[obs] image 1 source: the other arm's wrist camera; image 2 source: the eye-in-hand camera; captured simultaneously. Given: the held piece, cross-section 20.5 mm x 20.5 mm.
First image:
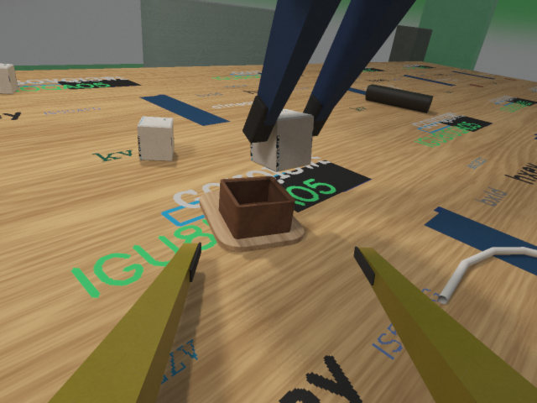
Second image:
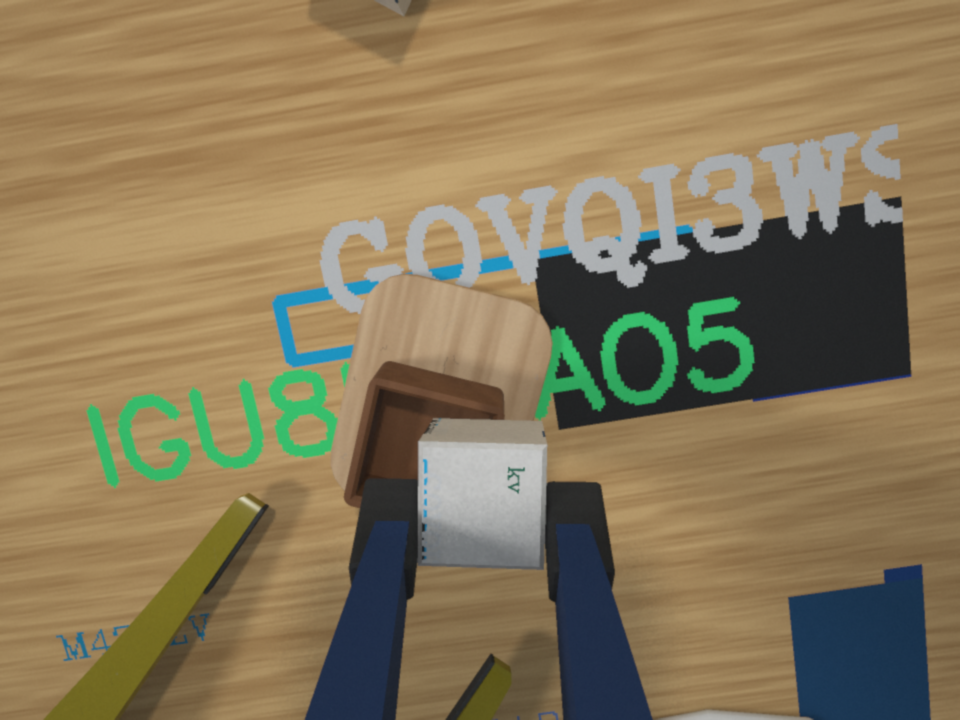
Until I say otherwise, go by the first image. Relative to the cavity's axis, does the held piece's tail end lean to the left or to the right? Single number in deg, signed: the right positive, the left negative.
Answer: -5
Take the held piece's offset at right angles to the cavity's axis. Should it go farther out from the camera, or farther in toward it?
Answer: Farther in toward the camera, 9 mm.
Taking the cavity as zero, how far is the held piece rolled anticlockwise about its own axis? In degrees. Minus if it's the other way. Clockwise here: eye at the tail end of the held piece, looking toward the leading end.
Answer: 13
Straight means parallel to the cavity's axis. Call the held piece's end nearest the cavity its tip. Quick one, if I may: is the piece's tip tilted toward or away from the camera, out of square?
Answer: Toward
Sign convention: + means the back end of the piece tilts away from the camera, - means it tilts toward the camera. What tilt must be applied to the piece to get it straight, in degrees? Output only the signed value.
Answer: -5
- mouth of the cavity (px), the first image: (256, 190)
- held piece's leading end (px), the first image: (280, 163)
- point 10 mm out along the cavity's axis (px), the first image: (258, 170)
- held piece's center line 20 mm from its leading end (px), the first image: (281, 121)
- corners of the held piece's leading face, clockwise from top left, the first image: (252, 161), (283, 155), (308, 165), (276, 172)
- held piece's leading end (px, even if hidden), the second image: (486, 472)
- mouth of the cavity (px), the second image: (423, 457)
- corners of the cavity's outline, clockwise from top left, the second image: (378, 389), (493, 417), (465, 523), (354, 496)
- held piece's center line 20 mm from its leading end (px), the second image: (482, 501)
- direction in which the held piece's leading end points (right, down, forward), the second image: [0.05, -0.09, 1.00]
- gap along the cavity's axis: 11 mm
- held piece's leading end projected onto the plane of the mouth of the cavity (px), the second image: (487, 452)
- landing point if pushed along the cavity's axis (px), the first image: (277, 184)
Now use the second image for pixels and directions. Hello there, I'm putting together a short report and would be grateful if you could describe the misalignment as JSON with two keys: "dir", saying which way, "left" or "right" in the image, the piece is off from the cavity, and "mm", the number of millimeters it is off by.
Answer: {"dir": "right", "mm": 13}
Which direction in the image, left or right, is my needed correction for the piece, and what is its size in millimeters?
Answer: Left, 13 mm
